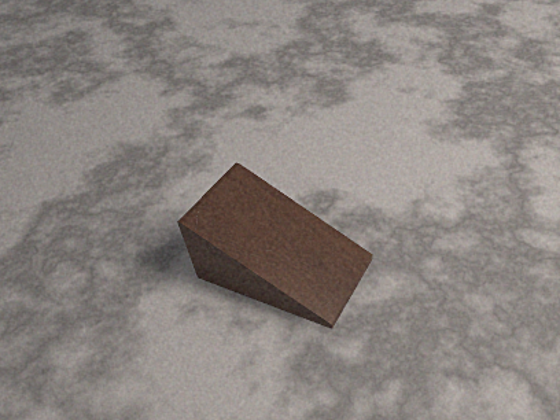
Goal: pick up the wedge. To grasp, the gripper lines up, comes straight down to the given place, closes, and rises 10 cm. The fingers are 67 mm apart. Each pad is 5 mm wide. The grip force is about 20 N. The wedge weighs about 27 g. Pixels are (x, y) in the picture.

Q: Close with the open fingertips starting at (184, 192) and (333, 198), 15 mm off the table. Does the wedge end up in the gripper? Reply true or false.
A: false
